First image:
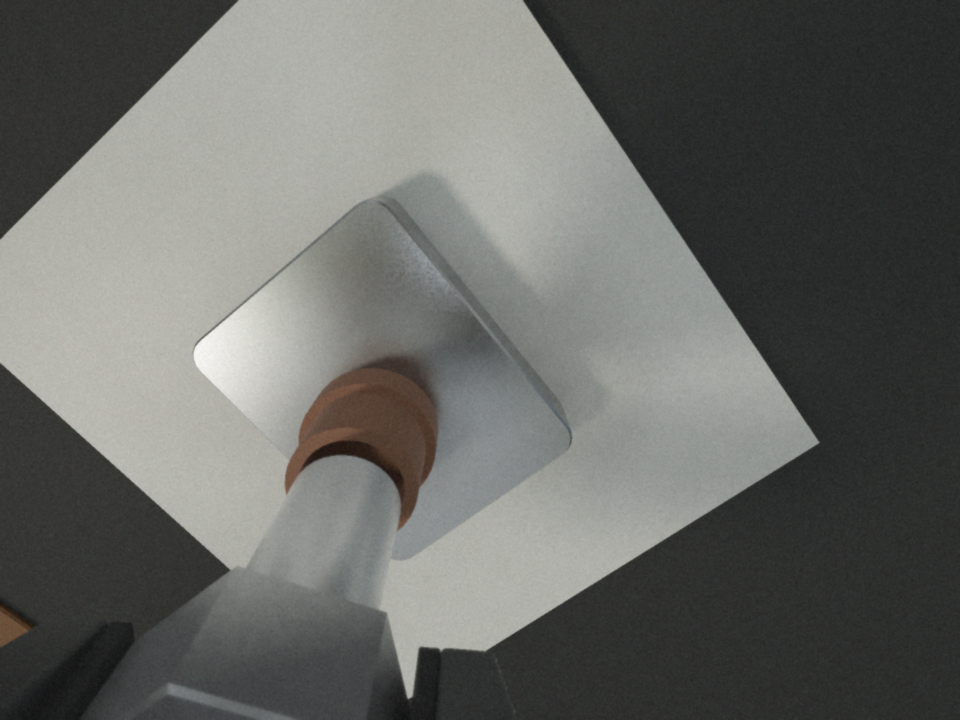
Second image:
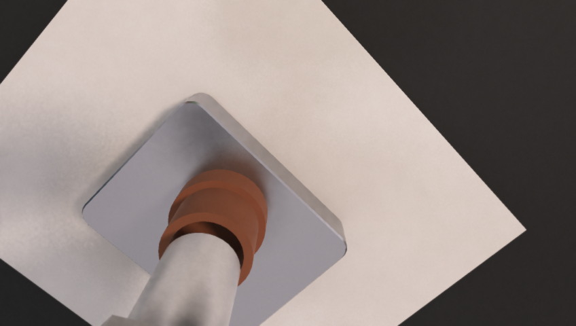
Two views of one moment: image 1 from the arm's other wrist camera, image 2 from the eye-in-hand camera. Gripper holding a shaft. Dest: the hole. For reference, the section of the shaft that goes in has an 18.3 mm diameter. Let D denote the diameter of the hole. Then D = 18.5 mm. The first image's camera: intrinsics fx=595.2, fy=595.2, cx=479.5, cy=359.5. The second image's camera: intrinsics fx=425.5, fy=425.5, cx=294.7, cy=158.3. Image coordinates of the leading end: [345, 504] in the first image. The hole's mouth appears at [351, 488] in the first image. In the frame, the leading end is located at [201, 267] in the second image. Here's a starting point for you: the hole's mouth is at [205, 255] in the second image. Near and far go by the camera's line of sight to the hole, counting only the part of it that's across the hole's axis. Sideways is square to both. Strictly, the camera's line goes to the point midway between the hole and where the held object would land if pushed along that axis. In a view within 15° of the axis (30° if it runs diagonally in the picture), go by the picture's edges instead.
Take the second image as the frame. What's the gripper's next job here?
It's lined up and straight, so guide it straight in.
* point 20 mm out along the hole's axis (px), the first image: [323, 562]
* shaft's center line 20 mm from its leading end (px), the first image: [314, 587]
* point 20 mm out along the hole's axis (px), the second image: [185, 309]
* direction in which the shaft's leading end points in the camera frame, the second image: [0.00, -0.32, 0.95]
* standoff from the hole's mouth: 5 mm
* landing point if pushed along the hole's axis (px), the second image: [205, 255]
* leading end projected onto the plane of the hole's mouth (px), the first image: [352, 487]
